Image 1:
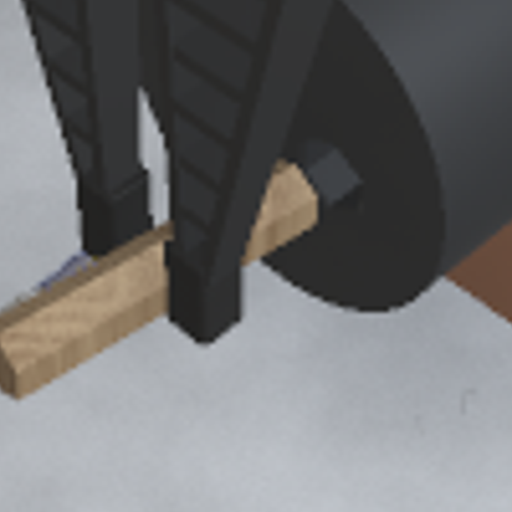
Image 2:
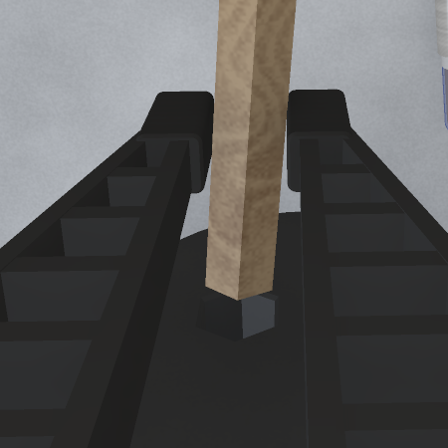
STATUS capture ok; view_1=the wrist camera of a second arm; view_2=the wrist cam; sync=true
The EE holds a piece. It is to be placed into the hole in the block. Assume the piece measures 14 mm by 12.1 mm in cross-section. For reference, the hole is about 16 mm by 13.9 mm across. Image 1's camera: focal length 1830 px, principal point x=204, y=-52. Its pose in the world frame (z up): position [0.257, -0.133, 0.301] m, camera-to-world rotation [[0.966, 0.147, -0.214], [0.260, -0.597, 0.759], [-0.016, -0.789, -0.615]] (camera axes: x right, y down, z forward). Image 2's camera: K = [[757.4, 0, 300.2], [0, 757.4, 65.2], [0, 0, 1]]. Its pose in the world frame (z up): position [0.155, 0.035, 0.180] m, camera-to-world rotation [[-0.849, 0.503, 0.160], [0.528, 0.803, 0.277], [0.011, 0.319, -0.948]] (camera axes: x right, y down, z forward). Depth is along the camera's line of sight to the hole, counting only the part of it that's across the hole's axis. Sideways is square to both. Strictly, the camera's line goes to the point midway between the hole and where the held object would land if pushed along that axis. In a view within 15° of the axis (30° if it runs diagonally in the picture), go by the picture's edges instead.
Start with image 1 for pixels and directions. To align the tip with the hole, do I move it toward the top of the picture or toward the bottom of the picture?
down

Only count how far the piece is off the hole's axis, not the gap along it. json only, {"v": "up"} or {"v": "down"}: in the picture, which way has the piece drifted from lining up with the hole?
{"v": "up"}

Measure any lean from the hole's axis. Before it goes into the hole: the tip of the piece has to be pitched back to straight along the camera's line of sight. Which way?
Away from the lens

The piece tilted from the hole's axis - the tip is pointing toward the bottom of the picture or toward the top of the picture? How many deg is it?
5.0° down

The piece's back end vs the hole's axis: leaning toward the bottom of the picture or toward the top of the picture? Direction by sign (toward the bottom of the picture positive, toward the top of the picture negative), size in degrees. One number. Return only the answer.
-5.0

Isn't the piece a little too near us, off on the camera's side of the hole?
Yes

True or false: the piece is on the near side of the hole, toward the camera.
True
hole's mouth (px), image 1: x=330, y=176
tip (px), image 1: x=294, y=192
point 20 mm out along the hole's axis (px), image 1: x=254, y=231
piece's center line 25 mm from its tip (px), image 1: x=187, y=254
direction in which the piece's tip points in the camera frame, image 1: [0.78, -0.38, 0.49]
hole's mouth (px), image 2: x=238, y=311
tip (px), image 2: x=240, y=276
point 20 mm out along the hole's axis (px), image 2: x=234, y=218
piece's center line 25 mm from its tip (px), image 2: x=248, y=155
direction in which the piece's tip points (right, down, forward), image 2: [-0.08, 0.94, 0.34]
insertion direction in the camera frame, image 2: [0.01, 0.95, 0.32]
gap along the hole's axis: 8.7 mm
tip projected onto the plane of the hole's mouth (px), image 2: x=241, y=315
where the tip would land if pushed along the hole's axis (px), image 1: x=327, y=168
